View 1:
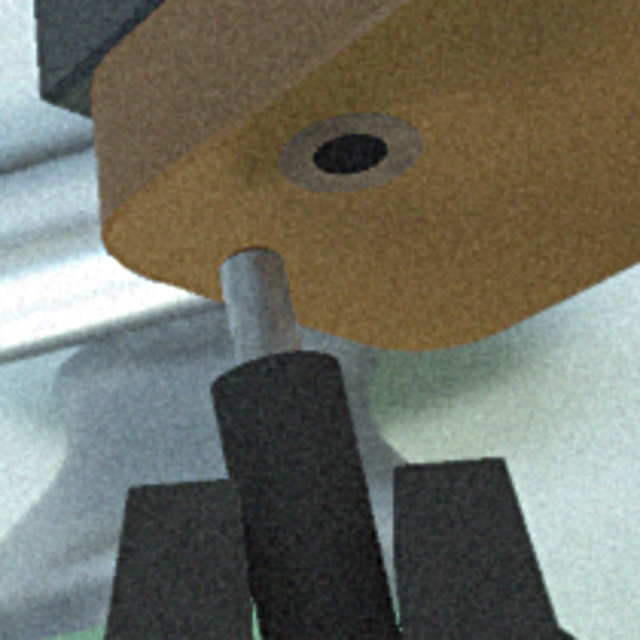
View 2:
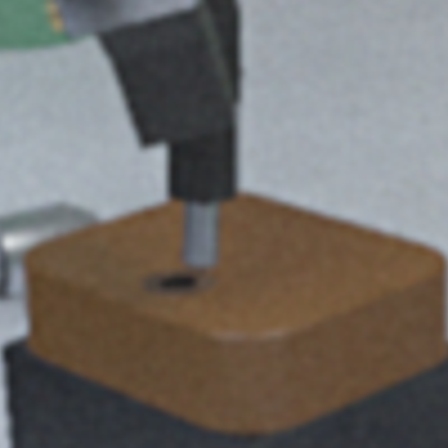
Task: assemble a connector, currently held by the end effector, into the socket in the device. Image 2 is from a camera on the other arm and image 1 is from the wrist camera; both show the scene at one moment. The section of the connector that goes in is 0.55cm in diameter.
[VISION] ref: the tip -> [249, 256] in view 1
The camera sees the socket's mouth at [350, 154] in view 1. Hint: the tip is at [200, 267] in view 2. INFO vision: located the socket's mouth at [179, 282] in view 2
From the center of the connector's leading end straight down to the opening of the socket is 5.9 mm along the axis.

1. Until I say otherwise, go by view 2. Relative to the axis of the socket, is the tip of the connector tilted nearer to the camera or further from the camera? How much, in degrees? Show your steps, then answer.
If it were straight, the connector would be seen about 70° from end-on
It's seen about 75° from end-on
Its rear end leans 75 - 70 = 5° further from the camera, so its tip points nearer to the camera
Final answer: 5 degrees nearer
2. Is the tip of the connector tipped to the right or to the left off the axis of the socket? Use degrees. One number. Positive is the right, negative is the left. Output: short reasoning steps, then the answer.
Tip at [200, 267]
10 mm back along its center line: [201, 202]
If it were straight, that would be at [197, 204]
The difference has a component of 4.2 px to the right
At about 6.71 px/mm, that's 4.2 / 6.71 = 0.6 mm
Its rear end leans asin(0.6 / 10) = 3° that way, so its tip points to the left
Final answer: -3
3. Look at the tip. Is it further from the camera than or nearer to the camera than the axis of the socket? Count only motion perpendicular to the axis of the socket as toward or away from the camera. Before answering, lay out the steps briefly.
View 2: tip at [200, 267], socket at [179, 282]
View 1: tip at [249, 256], socket at [350, 154]
Let g be the gap along the axis, d the offset away from view 2's camera, and s the offset to the right in view 2
s ≈ 3.4 mm
In view 2 it looks 2.2 mm out along the axis: 0.94 g + 0.35 d = 2.2
In view 1 it looks -9.4 mm across the axis (right is positive): 1.0 d + 0.02 s = -9.4
Solving: g = 5.9 mm, d = -9.5 mm
Final answer: nearer
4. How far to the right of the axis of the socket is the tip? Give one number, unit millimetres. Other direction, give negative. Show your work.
Tip at [200, 267], socket at [179, 282]
Gap along the axis ≈ 5.9 mm
Pushed straight in, it lands at [202, 303]
Its miss has a component of 22.0 px to the right
Scale that way ≈ 6.5 px/mm
Offset = 22.0 / 6.5 = 3.4 mm
Final answer: +3.4
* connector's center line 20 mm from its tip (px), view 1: [296, 480]
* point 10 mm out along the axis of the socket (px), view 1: [363, 264]
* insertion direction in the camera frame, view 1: [-0.09, -0.96, 0.27]
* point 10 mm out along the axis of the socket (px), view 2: [176, 222]
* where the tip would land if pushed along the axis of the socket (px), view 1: [242, 193]
